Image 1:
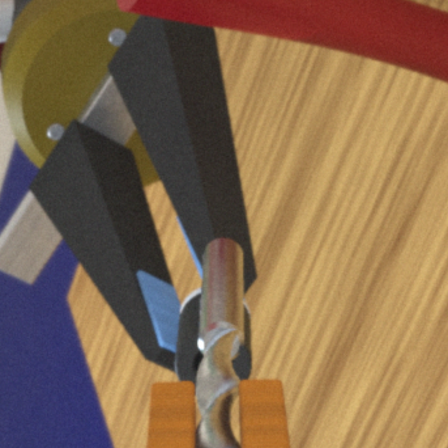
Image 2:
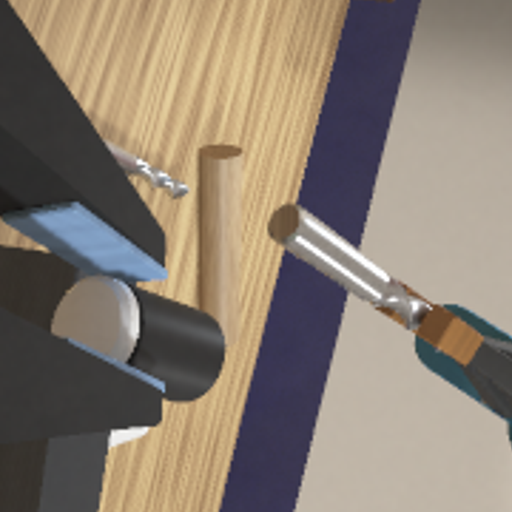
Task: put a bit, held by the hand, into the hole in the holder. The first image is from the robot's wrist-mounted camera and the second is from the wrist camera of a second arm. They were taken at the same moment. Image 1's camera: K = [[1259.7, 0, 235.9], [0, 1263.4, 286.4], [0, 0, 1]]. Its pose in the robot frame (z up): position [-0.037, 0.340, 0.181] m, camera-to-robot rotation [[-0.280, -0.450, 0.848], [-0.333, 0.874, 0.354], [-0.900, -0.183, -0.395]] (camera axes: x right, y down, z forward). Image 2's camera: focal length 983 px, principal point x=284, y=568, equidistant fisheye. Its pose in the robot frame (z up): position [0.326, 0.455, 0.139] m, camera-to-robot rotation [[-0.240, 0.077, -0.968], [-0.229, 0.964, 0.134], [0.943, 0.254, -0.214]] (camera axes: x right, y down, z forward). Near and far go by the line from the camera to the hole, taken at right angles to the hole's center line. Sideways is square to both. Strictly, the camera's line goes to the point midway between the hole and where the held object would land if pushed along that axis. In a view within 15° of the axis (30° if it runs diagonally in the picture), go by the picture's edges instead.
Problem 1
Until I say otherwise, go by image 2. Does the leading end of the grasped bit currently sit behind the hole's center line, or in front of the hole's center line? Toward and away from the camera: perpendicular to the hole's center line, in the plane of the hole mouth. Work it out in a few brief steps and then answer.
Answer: Image 2: leading end at x=284, y=221, hole at x=187, y=356
Image 1: leading end at x=223, y=254, hole at x=213, y=365
Let g be the gap along the axis, d the offset away from image 2's camera, and s the offset downward in image 2
s ≈ -27.1 mm
In image 2 it looks 8.7 mm out along the axis: 0.62 g - 0.78 d - 0.11 s = 8.7
In image 1 it looks 1.1 mm across the axis (right is positive): 1.0 d - 0.08 s = 1.1
Solving: g = 7.9 mm, d = -1.1 mm
Answer: In front
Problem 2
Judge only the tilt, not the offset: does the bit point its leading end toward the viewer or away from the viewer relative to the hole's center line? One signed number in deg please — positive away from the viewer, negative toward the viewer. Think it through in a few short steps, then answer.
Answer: Leading end at x=284, y=221
50 mm back along its center line: x=398, y=303
If it were straight, that would be at x=404, y=293
The difference has a component of 1.0 px away from the viewer
At about 4.18 px/mm, that's 1.0 / 4.18 = 0.2 mm
Its tail end leans asin(0.2 / 50) = 0° that way
Answer: 0
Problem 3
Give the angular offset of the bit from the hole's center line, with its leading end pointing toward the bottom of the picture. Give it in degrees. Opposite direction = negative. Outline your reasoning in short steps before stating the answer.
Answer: Leading end at x=284, y=221
50 mm back along its center line: x=398, y=303
If it were straight, that would be at x=404, y=293
The difference has a component of 12.1 px toward the bottom of the picture
At about 4.65 px/mm, that's 12.1 / 4.65 = 2.6 mm
Its tail end leans asin(2.6 / 50) = 3° that way, so its leading end points toward the top of the picture
Answer: -3
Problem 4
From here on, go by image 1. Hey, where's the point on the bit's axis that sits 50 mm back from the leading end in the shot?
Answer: x=220, y=385
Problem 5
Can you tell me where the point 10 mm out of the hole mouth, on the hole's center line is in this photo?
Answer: x=212, y=387
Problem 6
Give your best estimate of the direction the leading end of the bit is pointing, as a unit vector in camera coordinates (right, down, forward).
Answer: [0.00, -0.42, 0.91]
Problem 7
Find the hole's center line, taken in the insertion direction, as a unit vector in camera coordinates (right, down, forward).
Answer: [0.00, -0.38, 0.93]
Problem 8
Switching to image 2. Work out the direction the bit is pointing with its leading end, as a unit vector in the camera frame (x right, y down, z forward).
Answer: [-0.48, -0.04, -0.87]
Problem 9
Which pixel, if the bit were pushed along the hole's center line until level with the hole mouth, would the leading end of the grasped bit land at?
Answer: x=258, y=206
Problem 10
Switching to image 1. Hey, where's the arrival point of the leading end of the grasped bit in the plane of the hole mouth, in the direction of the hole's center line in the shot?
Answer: x=223, y=239
